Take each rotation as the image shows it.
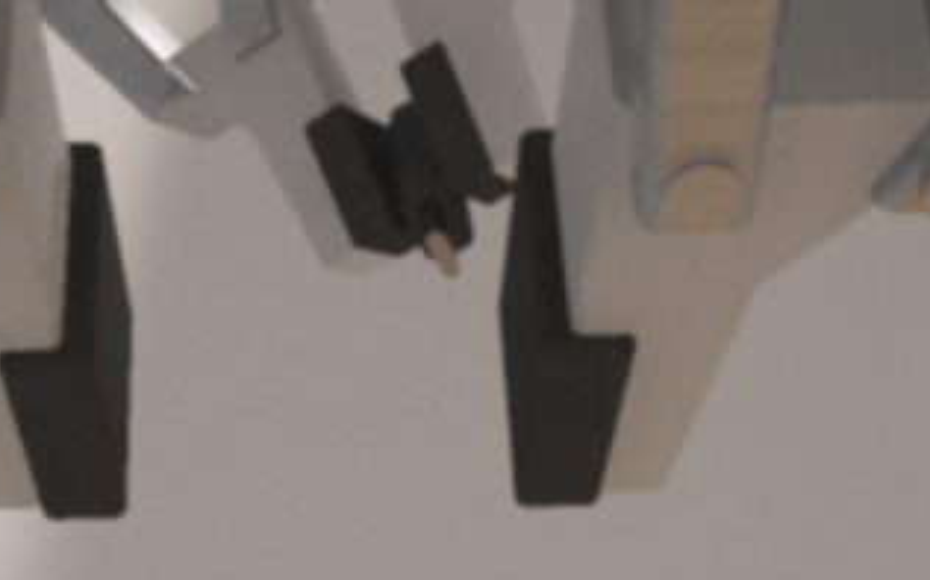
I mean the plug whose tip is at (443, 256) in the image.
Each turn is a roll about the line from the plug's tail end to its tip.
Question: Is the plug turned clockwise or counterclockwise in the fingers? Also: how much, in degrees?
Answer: clockwise, 6.5°
